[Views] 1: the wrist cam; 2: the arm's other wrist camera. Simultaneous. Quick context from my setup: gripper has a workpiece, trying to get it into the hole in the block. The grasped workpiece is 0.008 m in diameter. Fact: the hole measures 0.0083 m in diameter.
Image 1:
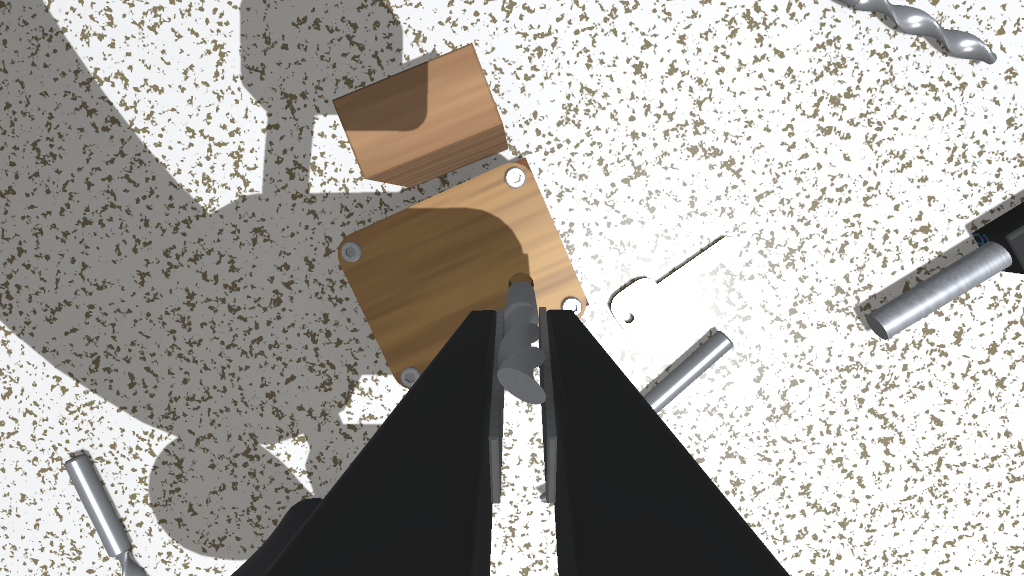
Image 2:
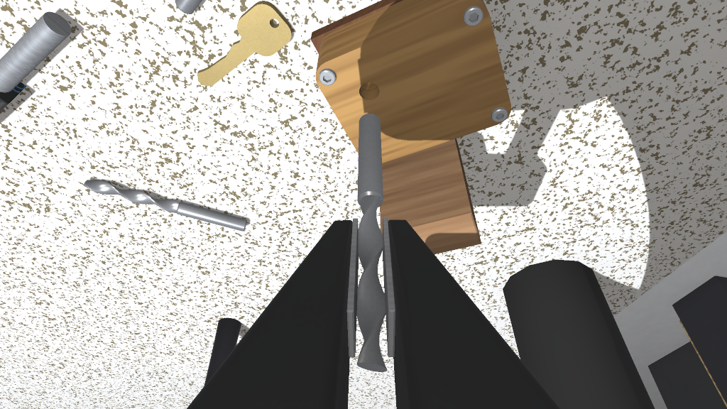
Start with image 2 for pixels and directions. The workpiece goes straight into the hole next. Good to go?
Yes. It's lined up and straight, so slide it straight in.
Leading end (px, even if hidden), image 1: (521, 293)
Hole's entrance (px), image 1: (521, 285)
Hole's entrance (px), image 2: (369, 91)
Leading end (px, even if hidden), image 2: (369, 121)
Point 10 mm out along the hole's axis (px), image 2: (369, 105)
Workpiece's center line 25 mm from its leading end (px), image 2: (370, 165)
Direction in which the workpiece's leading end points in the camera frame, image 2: [0.01, -0.72, 0.69]
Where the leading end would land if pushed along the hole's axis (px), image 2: (369, 91)
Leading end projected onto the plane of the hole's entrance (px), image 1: (521, 285)
